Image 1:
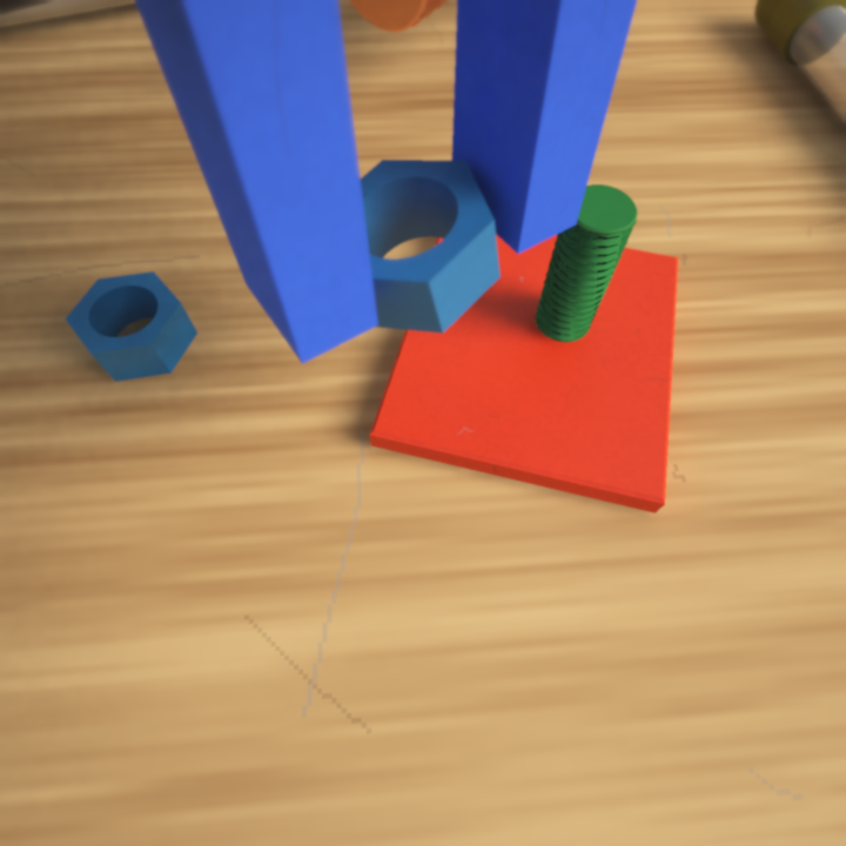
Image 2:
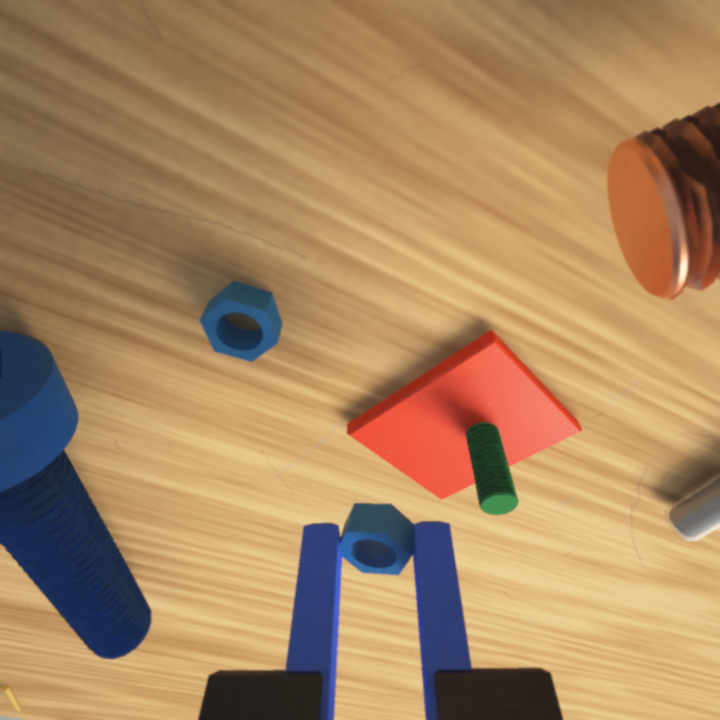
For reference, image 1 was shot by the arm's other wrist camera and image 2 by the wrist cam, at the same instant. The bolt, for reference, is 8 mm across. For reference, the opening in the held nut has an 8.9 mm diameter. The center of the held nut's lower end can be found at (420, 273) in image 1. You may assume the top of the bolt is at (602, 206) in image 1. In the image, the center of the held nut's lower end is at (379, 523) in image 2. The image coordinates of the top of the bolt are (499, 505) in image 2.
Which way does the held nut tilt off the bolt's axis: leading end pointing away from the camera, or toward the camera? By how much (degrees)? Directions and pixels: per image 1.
away, 5 degrees

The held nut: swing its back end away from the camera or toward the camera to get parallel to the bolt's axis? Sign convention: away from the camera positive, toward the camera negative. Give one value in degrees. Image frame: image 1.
5

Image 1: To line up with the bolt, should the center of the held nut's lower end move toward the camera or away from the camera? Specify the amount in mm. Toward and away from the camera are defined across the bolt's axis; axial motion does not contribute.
away, 18 mm

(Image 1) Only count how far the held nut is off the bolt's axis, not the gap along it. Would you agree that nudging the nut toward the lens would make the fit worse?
Yes

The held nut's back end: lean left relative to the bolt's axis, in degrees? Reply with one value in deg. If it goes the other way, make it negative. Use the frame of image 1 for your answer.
11
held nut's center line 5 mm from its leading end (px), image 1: (408, 232)
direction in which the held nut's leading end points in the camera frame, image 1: [0.18, 0.43, 0.88]
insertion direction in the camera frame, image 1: [-0.02, 0.47, 0.88]
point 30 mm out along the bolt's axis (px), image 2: (539, 675)
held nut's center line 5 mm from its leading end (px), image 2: (375, 545)
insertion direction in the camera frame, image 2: [0.01, -0.65, 0.76]
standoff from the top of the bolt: 4 mm
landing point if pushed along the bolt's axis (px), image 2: (379, 507)
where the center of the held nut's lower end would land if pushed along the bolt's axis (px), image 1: (420, 301)
